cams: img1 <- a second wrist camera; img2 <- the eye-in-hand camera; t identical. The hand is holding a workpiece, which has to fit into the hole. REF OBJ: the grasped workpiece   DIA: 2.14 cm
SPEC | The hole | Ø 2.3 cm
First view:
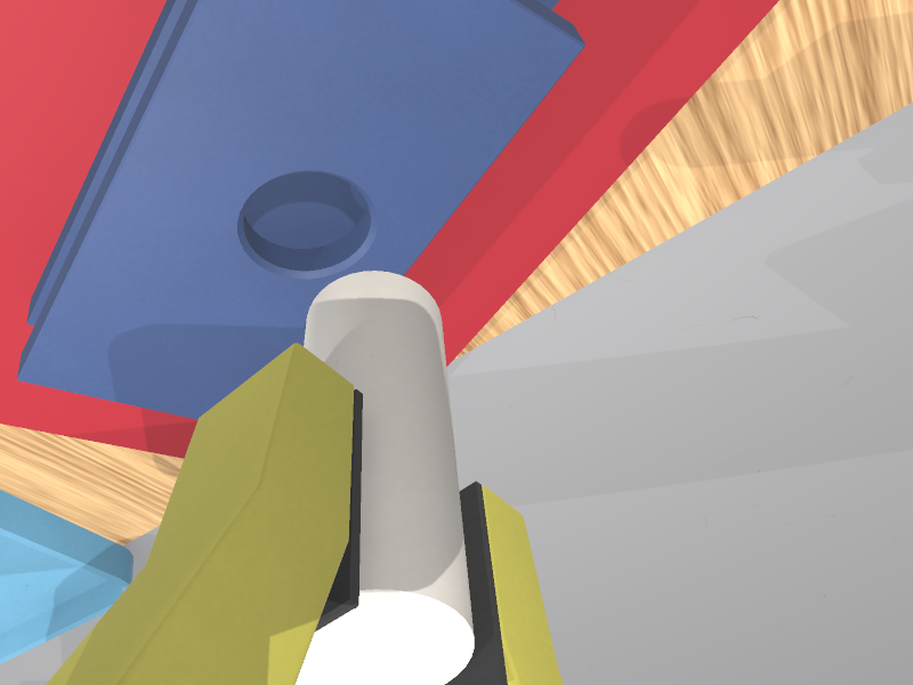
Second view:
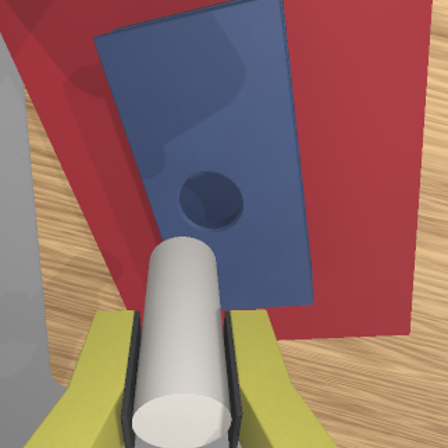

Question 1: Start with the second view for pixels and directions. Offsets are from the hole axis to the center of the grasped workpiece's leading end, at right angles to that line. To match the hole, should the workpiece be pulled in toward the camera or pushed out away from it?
Pulled in
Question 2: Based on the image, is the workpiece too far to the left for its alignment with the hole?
Yes
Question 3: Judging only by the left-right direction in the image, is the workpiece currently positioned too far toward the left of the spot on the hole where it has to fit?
Yes
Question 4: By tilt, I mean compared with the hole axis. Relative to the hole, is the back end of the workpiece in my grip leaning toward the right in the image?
Yes
